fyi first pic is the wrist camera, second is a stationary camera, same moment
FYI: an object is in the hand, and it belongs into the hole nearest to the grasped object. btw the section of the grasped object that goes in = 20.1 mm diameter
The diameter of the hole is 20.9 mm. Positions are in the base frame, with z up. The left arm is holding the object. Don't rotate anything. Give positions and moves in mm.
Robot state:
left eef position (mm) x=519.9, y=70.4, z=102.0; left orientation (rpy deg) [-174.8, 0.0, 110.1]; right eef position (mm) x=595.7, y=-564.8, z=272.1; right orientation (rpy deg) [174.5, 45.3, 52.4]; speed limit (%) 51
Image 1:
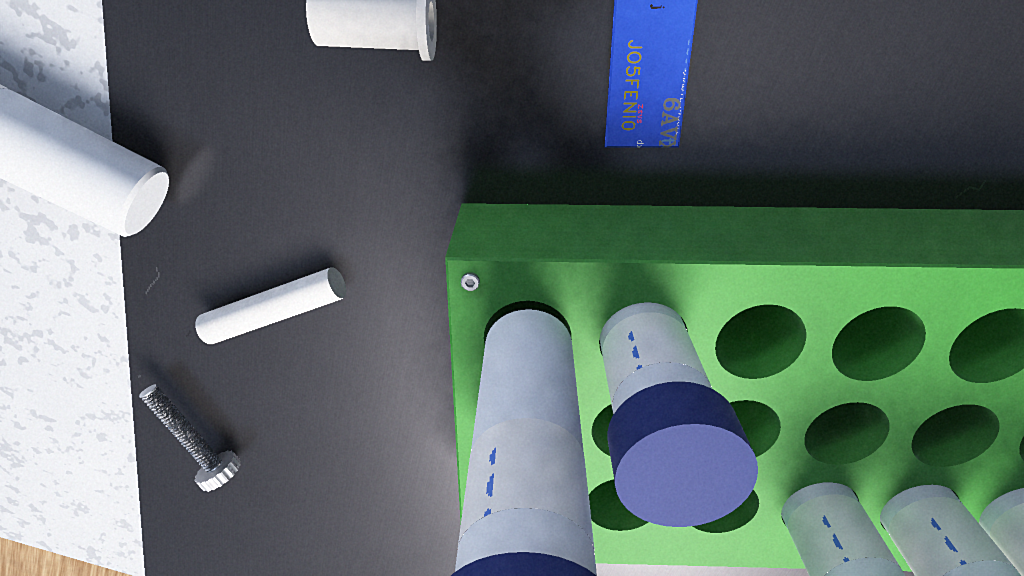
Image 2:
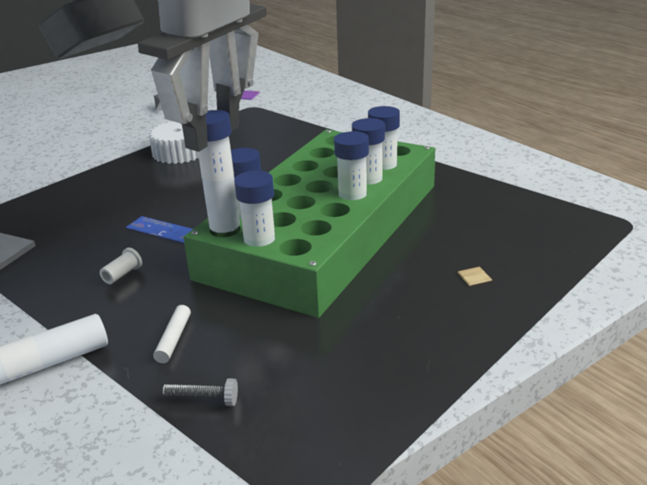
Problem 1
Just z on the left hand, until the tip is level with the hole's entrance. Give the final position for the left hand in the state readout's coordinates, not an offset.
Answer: x=519.9, y=70.4, z=99.5
